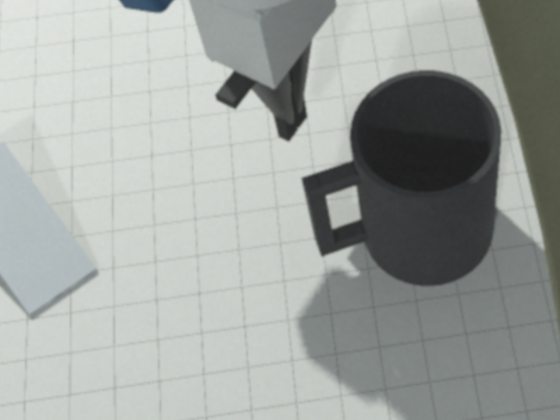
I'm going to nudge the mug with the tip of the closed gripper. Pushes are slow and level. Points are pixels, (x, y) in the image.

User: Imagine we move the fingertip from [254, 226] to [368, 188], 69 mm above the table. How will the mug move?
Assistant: It slides along with almost no turn.

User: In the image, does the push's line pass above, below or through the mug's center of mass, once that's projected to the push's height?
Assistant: Through it

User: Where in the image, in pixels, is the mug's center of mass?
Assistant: [416, 192]

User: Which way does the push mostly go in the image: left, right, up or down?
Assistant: right
